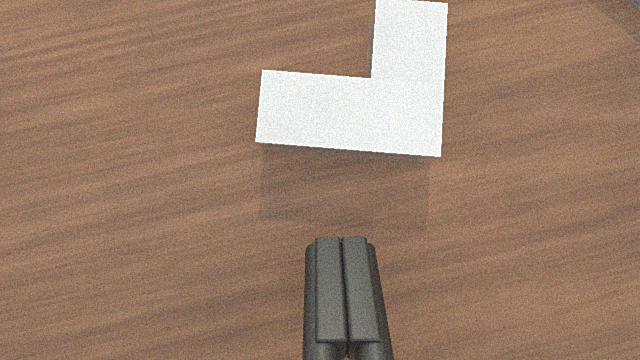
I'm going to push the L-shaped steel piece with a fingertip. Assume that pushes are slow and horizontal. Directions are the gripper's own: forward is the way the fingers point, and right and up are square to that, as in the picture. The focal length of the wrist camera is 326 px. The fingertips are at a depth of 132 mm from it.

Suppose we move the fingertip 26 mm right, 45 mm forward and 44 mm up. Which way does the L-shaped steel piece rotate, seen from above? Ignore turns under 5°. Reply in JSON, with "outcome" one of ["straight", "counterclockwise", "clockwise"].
{"outcome": "counterclockwise"}
